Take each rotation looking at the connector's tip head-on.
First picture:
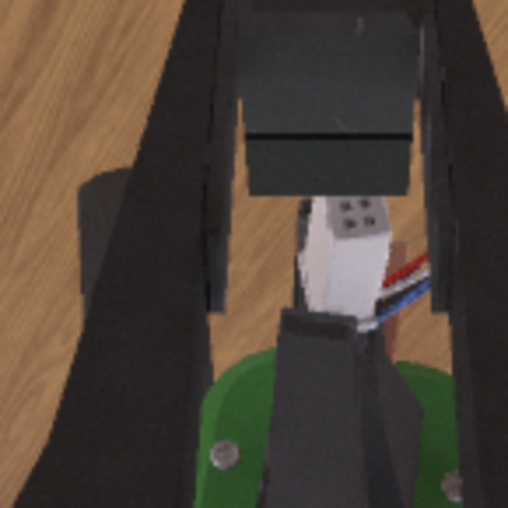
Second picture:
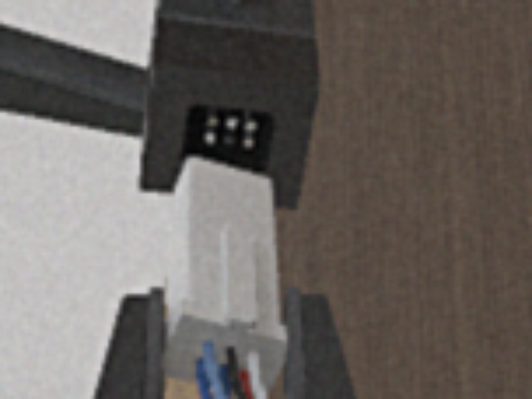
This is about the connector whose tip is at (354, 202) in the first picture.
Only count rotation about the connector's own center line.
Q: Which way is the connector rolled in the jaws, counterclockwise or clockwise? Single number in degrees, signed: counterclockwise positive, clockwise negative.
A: 20
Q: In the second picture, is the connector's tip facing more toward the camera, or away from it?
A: Away
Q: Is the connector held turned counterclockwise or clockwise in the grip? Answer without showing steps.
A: Counterclockwise
